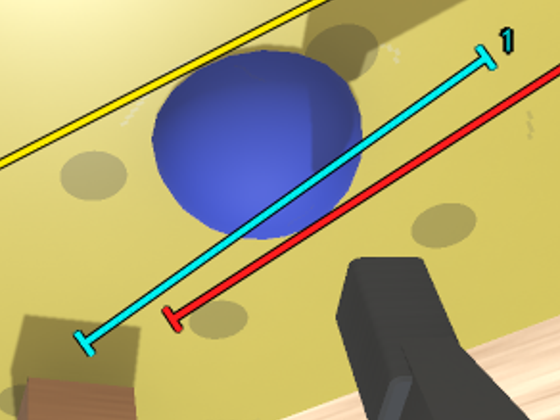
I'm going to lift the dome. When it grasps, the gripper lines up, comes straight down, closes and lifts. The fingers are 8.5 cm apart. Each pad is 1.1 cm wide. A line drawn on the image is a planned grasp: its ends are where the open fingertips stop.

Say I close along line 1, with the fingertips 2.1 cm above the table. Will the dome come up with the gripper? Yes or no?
No
